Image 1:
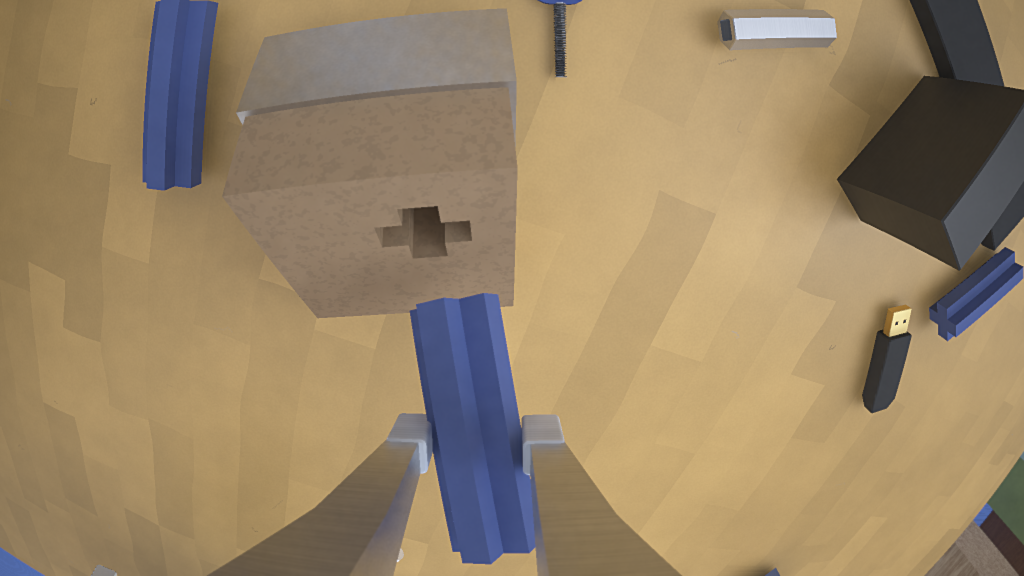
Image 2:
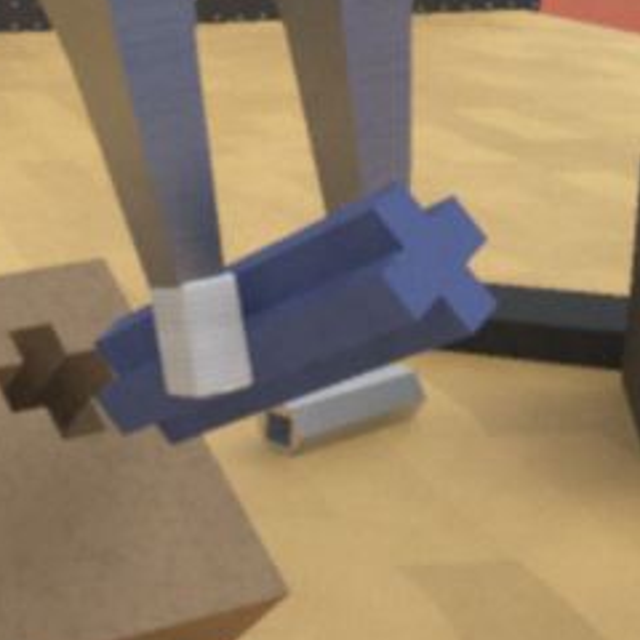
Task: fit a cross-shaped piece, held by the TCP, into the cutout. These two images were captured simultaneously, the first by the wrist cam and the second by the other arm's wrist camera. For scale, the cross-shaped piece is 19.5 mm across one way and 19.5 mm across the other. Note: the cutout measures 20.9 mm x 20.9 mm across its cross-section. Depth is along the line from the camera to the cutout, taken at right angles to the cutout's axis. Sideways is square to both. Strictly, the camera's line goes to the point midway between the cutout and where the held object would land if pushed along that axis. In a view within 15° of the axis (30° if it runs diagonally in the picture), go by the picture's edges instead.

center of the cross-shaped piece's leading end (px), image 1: (453, 302)
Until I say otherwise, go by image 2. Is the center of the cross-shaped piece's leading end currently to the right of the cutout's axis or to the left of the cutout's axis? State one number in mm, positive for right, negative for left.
10.8
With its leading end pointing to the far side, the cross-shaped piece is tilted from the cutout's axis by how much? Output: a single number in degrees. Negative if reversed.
5
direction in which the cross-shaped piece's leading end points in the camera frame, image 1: [-0.17, -0.97, 0.14]
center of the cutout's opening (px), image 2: (56, 380)
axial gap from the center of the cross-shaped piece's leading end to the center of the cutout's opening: 12.7 mm
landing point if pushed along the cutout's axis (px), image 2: (110, 424)
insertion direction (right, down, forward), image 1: [-0.07, -0.90, 0.44]
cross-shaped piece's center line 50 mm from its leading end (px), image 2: (391, 275)
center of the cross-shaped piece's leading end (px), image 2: (144, 382)
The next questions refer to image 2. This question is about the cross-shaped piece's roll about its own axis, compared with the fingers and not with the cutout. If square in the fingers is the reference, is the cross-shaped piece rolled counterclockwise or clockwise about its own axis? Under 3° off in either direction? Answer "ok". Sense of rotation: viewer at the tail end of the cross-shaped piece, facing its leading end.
counterclockwise
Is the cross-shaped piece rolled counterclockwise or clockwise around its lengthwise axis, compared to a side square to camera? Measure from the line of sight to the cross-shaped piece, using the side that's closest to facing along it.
counterclockwise
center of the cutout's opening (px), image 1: (424, 234)
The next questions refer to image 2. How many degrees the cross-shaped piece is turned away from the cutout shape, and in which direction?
27° counterclockwise
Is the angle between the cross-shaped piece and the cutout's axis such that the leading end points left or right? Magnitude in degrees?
left, 18°
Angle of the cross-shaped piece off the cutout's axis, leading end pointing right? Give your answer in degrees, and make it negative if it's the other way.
-18
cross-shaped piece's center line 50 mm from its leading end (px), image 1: (490, 518)
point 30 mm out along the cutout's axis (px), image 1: (424, 364)
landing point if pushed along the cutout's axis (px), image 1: (451, 253)
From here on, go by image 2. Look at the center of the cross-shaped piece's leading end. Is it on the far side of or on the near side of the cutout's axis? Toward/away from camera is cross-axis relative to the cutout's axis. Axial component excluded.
near side
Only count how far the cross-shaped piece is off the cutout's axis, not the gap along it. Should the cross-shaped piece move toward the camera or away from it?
away
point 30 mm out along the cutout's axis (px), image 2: (136, 271)
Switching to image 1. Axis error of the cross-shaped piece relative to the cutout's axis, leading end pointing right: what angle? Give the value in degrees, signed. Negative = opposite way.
-8
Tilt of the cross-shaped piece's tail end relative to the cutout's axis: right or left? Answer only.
right
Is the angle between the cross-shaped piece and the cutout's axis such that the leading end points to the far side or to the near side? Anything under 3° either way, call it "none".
near side
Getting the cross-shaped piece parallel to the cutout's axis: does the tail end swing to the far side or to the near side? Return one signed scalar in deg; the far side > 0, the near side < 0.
-17
